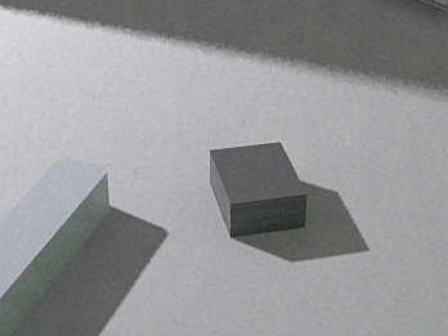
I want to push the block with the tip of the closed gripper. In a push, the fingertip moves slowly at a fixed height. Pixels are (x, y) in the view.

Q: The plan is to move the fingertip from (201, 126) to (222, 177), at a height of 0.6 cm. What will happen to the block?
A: It slides, and turns counterclockwise by about 35° (seen from above).
